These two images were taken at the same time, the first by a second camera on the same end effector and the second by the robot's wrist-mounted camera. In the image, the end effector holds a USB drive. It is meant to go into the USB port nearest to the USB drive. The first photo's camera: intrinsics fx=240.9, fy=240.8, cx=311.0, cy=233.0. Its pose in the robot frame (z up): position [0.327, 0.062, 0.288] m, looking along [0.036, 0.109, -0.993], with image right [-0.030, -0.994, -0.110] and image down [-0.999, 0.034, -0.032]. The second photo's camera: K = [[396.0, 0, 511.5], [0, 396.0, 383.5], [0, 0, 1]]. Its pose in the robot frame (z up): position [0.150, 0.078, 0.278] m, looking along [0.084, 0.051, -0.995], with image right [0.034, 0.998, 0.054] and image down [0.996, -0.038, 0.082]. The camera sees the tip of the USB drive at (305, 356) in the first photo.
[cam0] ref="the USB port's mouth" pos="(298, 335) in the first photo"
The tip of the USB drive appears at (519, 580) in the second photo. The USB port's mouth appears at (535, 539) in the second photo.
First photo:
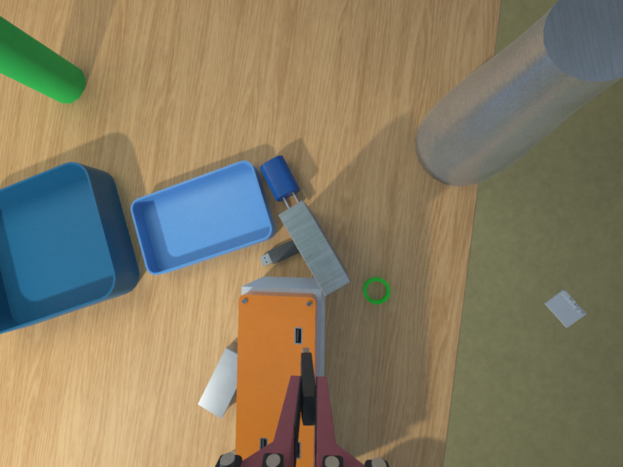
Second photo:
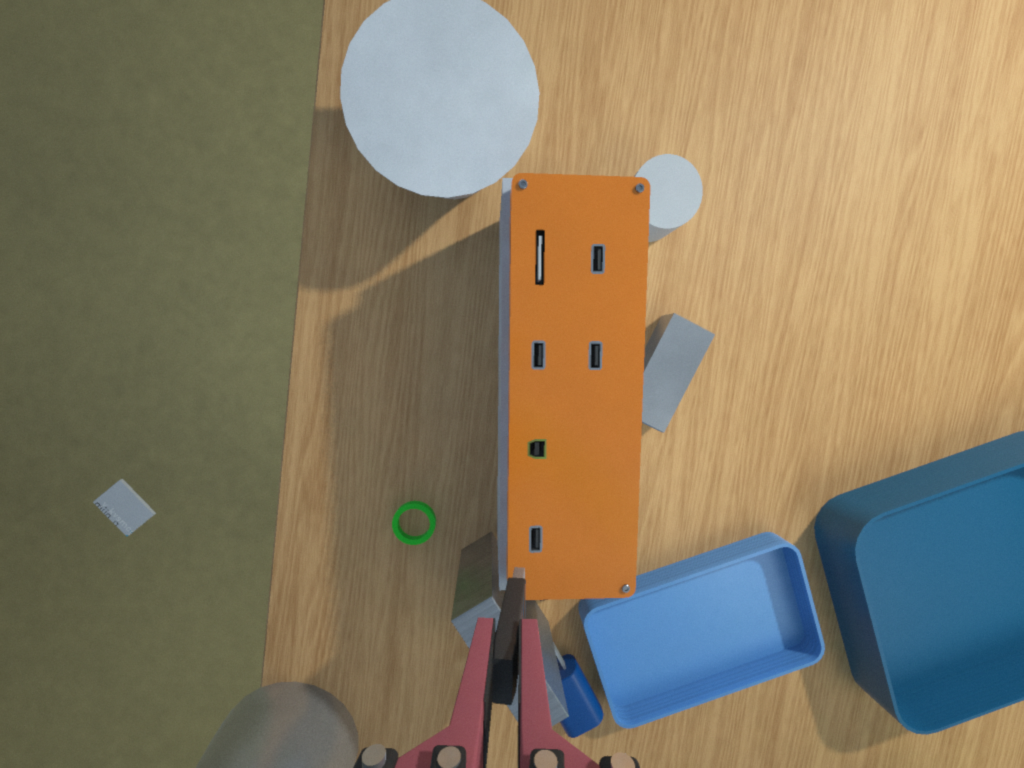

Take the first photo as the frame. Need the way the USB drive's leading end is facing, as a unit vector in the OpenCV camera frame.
[-0.06, 0.01, 1.00]
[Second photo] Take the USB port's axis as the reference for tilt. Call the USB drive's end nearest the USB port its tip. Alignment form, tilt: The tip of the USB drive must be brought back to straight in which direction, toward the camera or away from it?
The tip must be brought back 3° toward the camera.
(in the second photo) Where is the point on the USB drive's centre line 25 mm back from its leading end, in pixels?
(513, 619)
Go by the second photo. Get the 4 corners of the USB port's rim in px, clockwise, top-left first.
(531, 527), (540, 527), (540, 550), (530, 550)
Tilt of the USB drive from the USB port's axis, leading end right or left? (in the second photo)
right
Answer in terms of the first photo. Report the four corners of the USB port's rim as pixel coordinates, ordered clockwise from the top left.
(295, 328), (301, 328), (301, 343), (295, 342)
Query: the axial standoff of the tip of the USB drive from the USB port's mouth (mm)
36.0
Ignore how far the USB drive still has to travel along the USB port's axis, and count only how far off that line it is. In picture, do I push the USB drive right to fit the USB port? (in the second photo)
Yes
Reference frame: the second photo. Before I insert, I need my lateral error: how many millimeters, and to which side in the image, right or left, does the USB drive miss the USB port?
10.9 mm, left
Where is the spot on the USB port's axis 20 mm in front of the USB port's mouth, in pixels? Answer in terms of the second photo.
(540, 559)
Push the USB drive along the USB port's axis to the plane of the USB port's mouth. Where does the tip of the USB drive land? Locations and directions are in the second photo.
(514, 540)
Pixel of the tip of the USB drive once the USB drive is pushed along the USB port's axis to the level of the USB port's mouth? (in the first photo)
(311, 335)
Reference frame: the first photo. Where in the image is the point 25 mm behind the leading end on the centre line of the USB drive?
(306, 376)
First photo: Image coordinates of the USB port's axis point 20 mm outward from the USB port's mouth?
(294, 345)
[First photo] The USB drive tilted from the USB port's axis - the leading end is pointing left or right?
left
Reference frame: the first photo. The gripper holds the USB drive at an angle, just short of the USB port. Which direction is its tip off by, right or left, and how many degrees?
Left, 9 degrees
